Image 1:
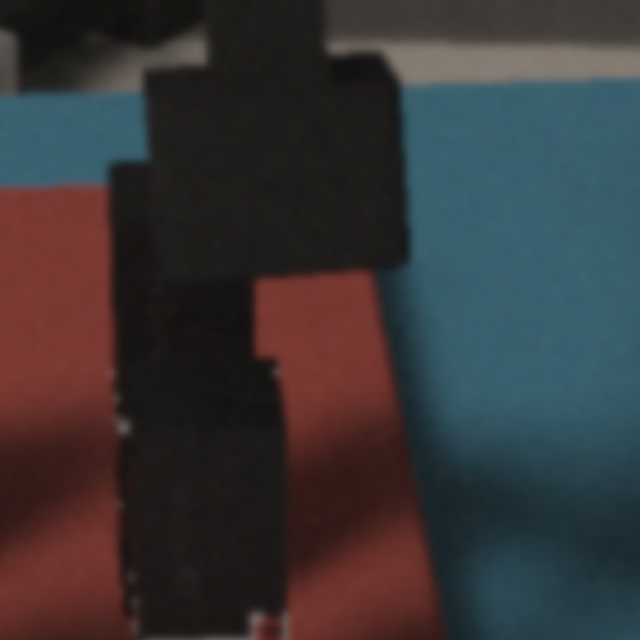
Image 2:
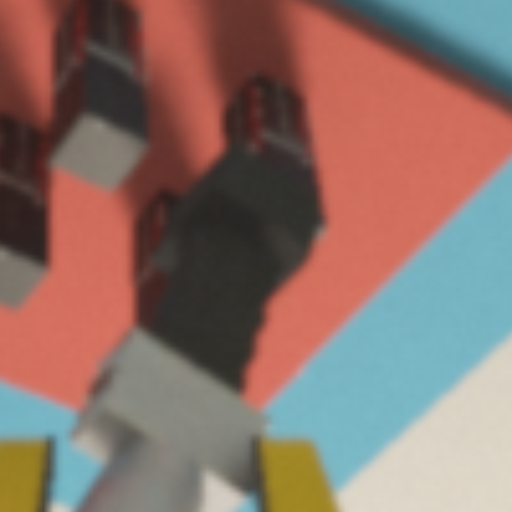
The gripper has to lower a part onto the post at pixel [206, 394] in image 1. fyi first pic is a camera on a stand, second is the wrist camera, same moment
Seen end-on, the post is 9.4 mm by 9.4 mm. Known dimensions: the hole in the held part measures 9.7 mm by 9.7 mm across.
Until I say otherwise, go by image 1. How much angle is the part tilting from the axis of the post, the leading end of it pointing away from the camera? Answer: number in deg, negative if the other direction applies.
-16
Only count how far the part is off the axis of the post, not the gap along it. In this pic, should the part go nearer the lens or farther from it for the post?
Nearer
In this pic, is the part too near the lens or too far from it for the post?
Too far
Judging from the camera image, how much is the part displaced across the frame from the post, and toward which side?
4.7 mm toward the right
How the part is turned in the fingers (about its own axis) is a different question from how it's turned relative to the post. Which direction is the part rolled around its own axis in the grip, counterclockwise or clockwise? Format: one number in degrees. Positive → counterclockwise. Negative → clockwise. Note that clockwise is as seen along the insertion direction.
-33
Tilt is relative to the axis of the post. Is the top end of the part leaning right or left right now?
Left
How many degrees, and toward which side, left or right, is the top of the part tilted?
4 degrees, left
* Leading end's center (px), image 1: (281, 256)
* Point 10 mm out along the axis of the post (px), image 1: (204, 244)
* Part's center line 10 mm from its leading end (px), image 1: (269, 93)
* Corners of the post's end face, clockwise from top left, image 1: (125, 360), (277, 355), (288, 428), (132, 433)
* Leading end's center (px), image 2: (247, 208)
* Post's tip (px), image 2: (280, 239)
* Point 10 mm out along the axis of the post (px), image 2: (286, 290)
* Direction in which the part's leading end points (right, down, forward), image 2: [0.23, -0.63, 0.74]
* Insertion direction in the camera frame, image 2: [-0.03, -0.72, 0.69]
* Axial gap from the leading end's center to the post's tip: 0.0044 m
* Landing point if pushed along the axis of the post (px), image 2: (244, 186)
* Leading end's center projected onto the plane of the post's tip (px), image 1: (281, 319)
